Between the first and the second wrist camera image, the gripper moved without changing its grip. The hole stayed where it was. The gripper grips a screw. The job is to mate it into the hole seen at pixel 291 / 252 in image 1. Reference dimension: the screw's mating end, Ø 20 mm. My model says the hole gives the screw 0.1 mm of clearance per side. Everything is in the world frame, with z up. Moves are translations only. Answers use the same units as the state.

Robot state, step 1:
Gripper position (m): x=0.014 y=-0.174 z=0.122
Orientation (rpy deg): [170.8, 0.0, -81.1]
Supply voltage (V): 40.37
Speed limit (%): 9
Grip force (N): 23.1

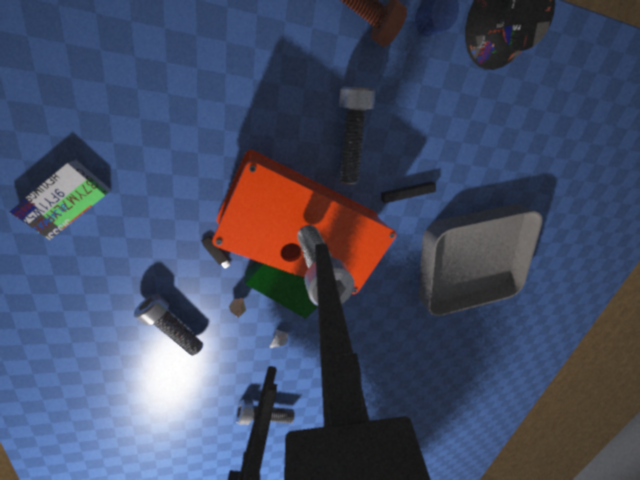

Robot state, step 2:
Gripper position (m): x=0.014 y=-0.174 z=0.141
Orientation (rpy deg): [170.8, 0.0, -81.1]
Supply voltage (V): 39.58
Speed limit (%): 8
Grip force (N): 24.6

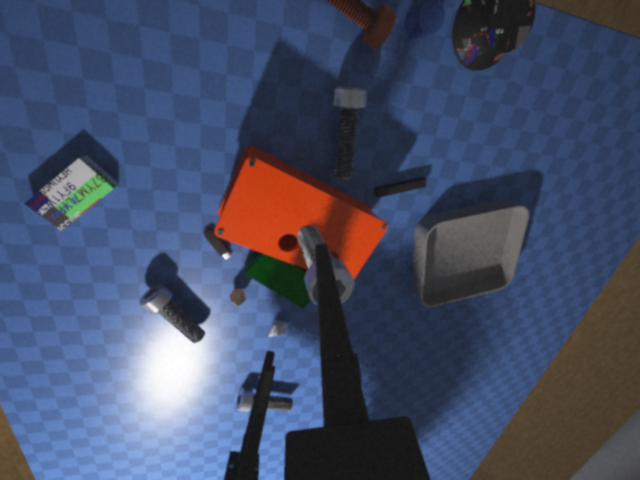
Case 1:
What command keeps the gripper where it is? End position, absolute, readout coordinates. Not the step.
x=0.014 y=-0.174 z=0.141
